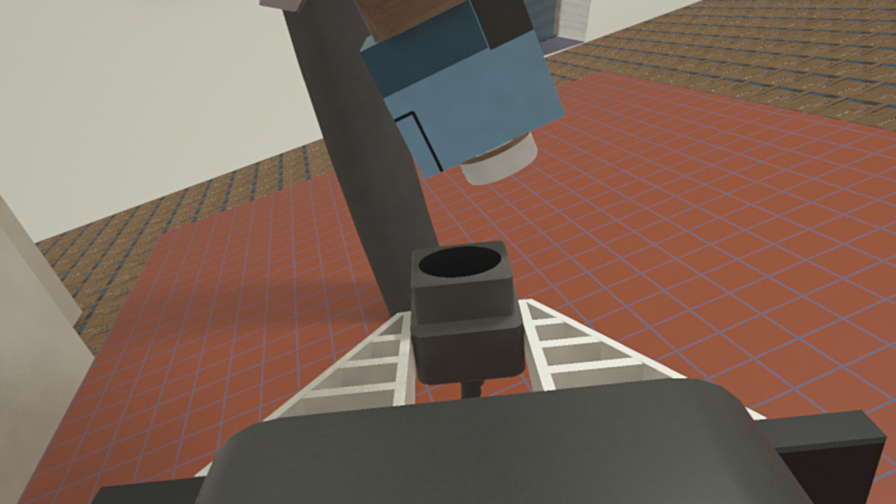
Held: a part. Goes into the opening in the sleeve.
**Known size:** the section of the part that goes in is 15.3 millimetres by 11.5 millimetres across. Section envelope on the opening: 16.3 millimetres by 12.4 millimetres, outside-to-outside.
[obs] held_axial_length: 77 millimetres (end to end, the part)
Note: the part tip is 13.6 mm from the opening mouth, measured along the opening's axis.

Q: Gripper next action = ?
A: Tilt the part's tail end 19.1° to the right, pivoting on its tip. Move the part 10.0 mm to the left and 12.9 mm toward the viewer. Then slide it straight in.

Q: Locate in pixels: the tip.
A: [503, 167]

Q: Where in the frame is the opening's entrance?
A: [459, 261]

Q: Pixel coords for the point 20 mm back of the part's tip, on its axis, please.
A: [462, 75]

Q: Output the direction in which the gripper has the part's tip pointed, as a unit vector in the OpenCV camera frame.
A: [0.42, 0.79, 0.45]

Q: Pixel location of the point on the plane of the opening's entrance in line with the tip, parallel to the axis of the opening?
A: [506, 228]
